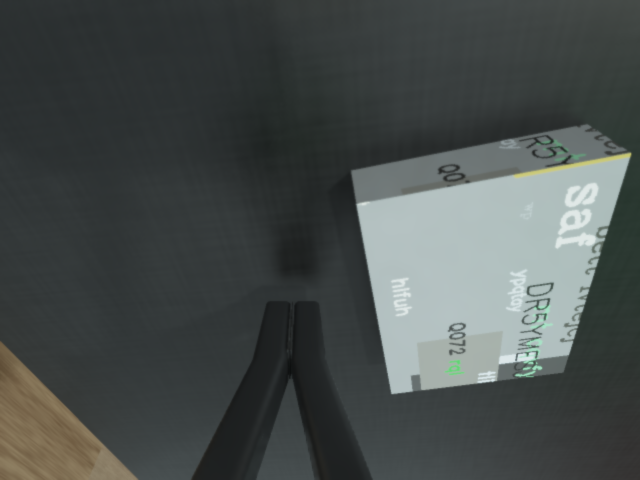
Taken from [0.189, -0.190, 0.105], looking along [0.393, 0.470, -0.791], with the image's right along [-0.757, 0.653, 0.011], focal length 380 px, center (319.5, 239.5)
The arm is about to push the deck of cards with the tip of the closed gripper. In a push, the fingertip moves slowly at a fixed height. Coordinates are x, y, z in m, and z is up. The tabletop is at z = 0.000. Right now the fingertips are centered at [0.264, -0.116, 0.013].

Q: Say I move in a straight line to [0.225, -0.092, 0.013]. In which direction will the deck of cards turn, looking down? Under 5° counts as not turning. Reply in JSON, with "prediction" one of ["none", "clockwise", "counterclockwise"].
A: {"prediction": "none"}
